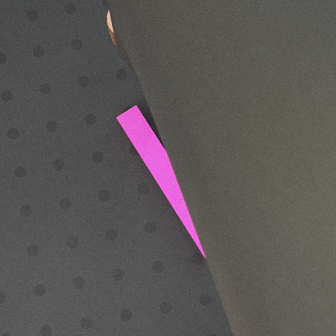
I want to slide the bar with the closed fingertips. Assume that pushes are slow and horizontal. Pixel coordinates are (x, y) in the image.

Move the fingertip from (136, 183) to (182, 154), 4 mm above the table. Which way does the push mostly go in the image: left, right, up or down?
right

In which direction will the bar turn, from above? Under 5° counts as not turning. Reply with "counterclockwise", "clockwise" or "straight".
clockwise
